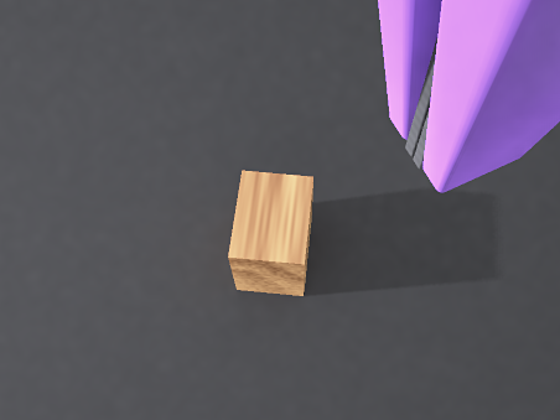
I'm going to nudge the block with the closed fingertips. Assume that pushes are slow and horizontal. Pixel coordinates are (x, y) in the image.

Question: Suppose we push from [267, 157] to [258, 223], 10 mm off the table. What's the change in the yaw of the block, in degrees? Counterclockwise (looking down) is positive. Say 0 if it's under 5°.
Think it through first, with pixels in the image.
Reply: In the image, it goes mostly down.
The center of mass is at [273, 235]. Projected to the push's height, it's at [274, 242].
The push's line passes left of the center of mass.
Pushing down, left of the center of mass, turns it counterclockwise.
Answer: 33
